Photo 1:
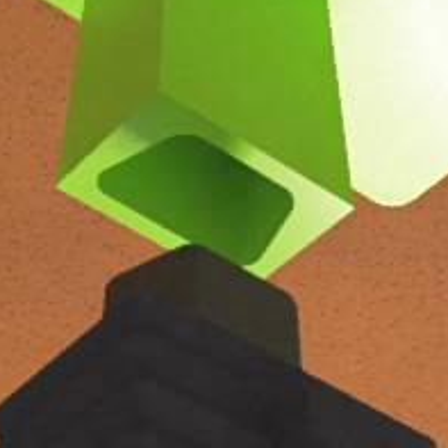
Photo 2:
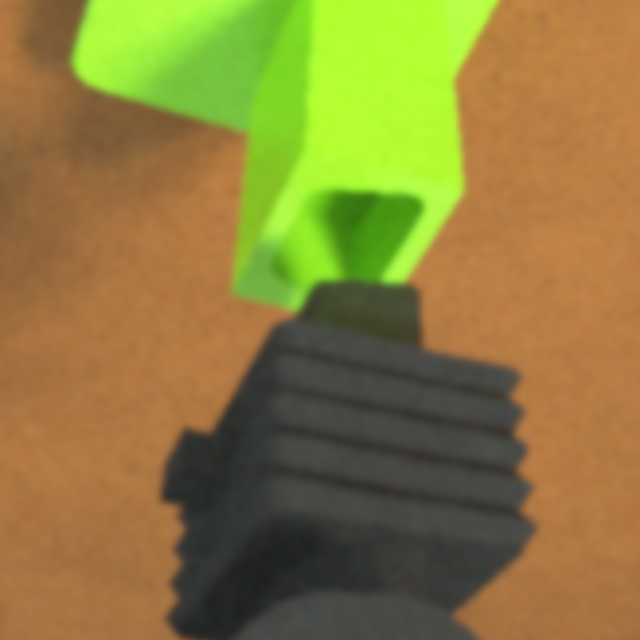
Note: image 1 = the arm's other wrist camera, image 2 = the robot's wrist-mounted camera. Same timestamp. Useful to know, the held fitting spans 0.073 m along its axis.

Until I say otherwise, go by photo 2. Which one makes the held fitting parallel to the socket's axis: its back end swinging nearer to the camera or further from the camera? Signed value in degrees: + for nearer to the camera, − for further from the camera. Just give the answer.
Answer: 0
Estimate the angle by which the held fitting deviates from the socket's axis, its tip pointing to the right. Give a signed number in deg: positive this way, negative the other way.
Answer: 0
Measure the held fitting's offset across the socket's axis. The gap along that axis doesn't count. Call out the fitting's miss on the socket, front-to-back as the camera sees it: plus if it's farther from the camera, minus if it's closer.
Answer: -1 mm
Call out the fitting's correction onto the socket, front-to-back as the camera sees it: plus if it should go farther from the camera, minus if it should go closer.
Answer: +1 mm
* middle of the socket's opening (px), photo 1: [205, 197]
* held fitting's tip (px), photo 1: [212, 296]
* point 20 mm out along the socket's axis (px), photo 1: [203, 344]
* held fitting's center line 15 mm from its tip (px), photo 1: [212, 424]
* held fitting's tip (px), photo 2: [341, 325]
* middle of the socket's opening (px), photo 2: [341, 246]
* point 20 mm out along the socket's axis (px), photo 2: [338, 374]
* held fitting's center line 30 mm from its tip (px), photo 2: [336, 552]
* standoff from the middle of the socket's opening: 14 mm
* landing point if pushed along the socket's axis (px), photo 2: [342, 240]
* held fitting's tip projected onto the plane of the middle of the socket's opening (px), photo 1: [212, 200]
